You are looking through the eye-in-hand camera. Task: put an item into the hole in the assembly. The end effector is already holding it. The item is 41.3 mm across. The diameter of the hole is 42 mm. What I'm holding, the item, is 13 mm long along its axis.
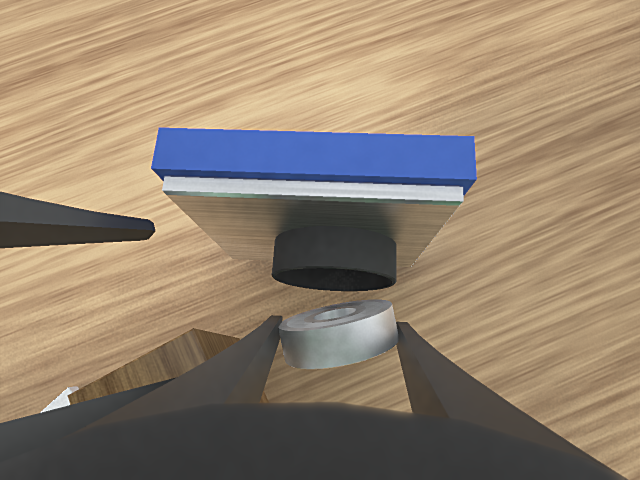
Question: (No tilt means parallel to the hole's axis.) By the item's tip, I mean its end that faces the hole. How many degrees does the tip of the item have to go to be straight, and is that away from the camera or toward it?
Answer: 17°, away from the camera
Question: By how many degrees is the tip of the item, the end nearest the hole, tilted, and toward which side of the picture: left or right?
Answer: 14° to the left
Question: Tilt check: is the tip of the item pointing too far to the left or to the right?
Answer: left
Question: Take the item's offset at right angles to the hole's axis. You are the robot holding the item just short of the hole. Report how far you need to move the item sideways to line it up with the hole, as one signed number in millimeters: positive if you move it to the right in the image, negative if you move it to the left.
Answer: -1.0 mm
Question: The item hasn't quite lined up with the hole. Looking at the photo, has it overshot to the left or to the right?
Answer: It has overshot to the right.
